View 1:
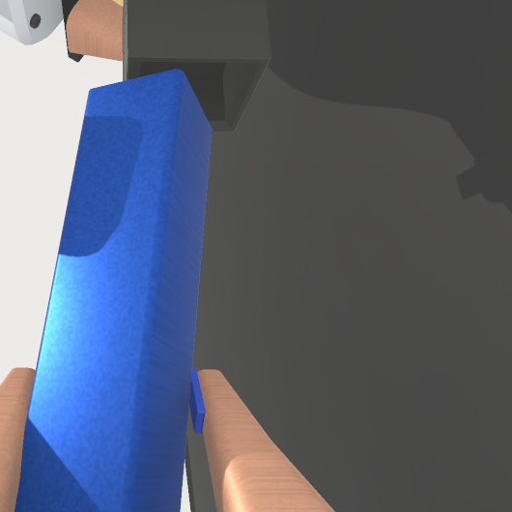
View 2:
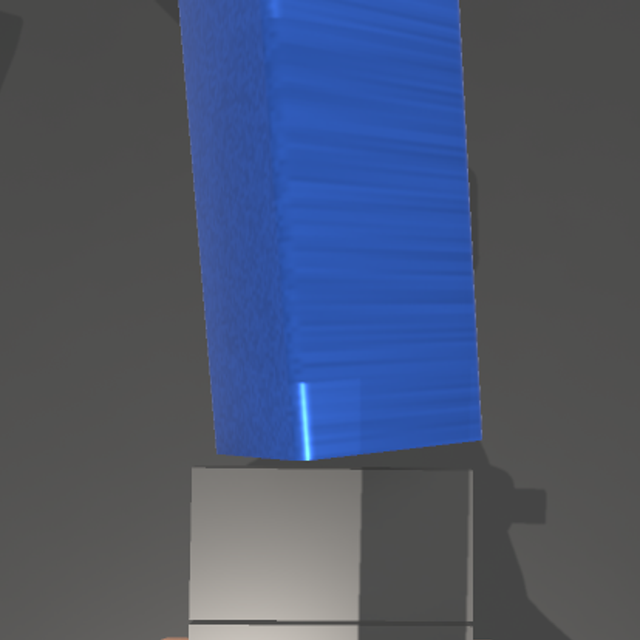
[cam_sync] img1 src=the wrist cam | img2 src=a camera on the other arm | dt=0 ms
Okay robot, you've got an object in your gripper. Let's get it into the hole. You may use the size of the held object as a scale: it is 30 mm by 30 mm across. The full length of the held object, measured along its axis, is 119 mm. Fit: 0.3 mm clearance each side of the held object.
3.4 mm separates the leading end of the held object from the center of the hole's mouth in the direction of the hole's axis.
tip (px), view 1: (152, 111)
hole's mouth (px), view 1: (188, 99)
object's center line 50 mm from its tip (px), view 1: (131, 264)
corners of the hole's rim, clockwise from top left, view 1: (141, 66), (252, 67), (226, 126), (135, 125)
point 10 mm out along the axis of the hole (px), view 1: (189, 128)
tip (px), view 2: (343, 446)
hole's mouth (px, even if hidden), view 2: (330, 472)
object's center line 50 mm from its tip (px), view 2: (319, 98)
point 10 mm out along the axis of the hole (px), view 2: (331, 411)
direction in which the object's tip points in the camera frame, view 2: [0.07, 0.99, 0.09]
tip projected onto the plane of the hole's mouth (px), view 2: (343, 469)
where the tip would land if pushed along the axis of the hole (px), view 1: (151, 102)
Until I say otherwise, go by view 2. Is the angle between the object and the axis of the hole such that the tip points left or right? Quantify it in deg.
right, 5°
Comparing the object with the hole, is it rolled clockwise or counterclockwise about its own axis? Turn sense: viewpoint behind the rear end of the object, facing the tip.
counterclockwise
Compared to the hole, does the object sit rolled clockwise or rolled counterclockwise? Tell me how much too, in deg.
counterclockwise, 29°
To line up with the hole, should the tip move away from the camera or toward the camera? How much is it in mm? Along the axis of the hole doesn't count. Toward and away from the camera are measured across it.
away, 11 mm
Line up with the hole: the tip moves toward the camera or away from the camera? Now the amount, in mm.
away, 11 mm
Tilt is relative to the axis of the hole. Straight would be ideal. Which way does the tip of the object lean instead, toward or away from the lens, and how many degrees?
Away from the lens, 8°
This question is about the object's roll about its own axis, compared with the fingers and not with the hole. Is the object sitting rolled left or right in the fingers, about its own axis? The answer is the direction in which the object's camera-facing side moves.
right
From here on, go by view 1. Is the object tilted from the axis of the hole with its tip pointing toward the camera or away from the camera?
away
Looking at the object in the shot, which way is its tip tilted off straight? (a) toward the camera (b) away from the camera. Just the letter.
b
